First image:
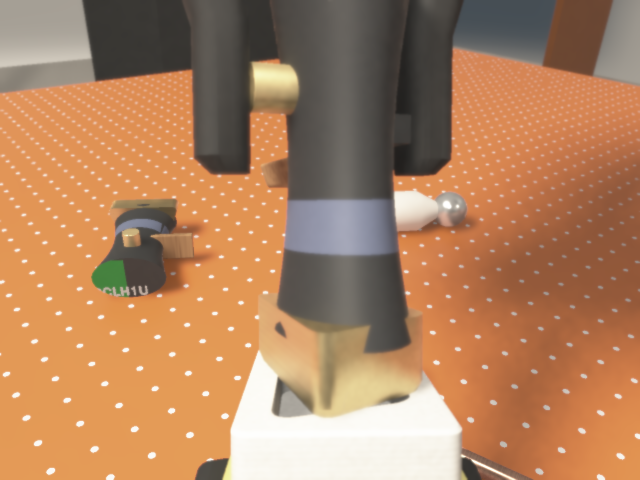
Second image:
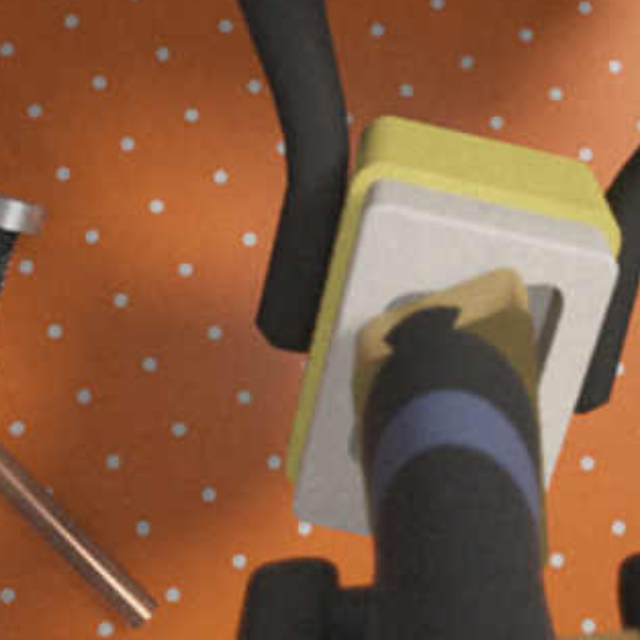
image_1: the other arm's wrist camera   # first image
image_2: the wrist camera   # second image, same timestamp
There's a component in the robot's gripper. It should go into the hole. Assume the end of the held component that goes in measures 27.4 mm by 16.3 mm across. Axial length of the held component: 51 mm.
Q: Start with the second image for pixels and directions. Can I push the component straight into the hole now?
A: No. Twist the component 18.9° clockwise, as seen from its tail end. Then push it straight in.
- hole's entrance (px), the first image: (338, 377)
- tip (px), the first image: (339, 376)
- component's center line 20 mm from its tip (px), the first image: (338, 227)
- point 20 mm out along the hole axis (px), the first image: (338, 228)
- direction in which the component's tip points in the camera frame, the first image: [0.01, 1.00, 0.07]
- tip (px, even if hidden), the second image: (447, 396)
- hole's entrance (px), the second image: (448, 396)
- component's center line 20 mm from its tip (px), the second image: (455, 526)
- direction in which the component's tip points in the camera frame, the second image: [0.00, -0.31, 0.95]
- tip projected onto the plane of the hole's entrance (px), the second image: (447, 395)
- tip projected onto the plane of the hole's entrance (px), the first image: (339, 377)
